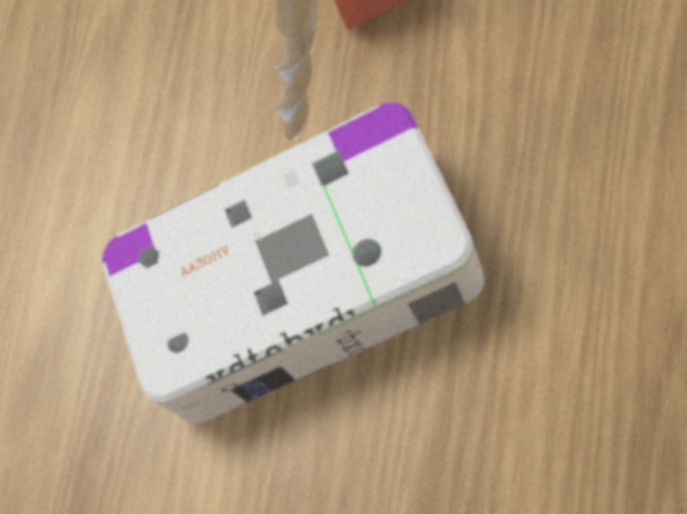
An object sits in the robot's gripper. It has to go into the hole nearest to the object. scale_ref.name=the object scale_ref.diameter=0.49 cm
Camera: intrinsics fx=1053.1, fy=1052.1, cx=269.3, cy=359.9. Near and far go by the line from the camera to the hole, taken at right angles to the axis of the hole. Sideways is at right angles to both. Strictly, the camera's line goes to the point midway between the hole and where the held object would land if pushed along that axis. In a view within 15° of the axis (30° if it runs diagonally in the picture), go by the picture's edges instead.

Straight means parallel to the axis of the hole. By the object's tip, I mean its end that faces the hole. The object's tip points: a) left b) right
a
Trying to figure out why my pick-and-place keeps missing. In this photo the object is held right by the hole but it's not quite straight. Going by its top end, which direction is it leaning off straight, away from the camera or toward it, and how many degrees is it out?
Toward the camera, 15.4°
